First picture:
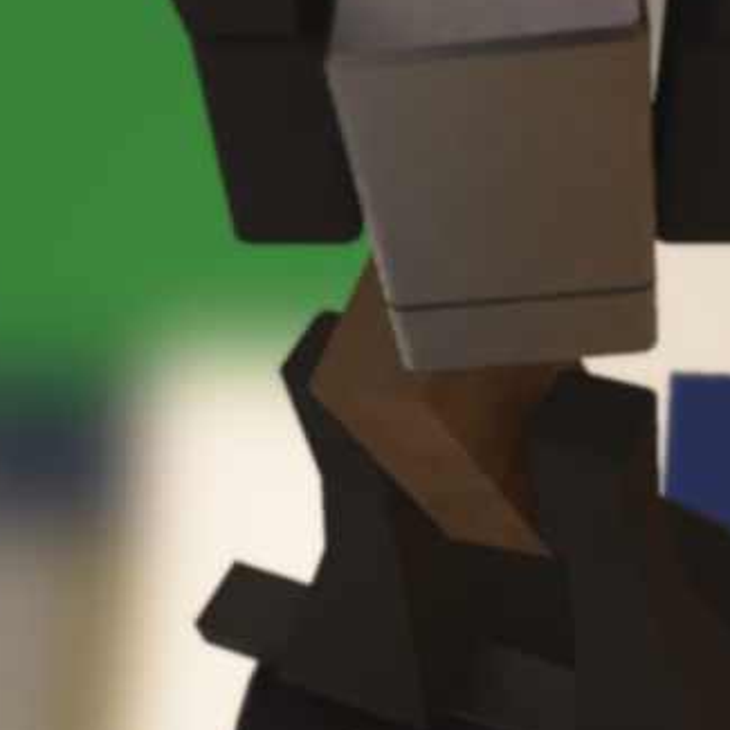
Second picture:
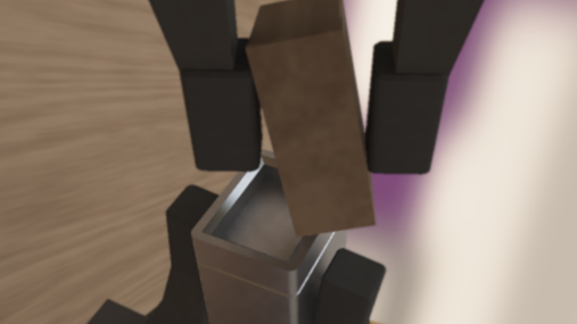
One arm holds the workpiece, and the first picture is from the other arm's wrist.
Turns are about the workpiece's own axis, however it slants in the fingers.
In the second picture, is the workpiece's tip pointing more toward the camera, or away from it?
away
